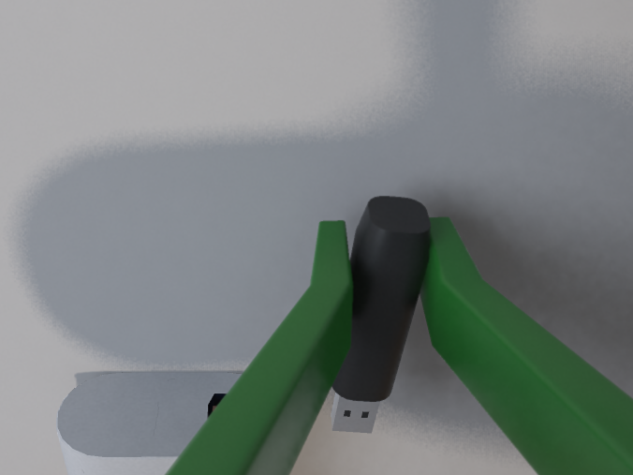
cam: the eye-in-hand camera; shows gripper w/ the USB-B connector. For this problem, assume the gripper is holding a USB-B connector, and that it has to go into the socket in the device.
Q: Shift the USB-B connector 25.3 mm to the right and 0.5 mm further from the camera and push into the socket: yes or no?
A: No. That move goes the wrong way. Swing the USB-B connector's back end 2° to the left, pivoting on its tip. Twist it 3° anticlockwise, as seen from its back end. Move the USB-B connector 25.3 mm to the left and 0.5 mm further from the camera. Then push it straight in.
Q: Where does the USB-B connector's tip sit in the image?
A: (350, 418)
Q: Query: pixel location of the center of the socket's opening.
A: (228, 407)
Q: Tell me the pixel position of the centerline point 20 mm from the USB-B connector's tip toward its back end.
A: (367, 348)
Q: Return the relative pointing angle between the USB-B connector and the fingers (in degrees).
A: 90
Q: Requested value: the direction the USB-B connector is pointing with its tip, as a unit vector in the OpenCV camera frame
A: [-0.08, 0.76, 0.64]
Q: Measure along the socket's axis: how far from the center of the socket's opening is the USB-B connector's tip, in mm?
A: 0.3 mm
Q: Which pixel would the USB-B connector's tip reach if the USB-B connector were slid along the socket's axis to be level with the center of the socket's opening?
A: (350, 419)
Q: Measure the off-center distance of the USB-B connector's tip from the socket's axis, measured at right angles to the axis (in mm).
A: 25.3
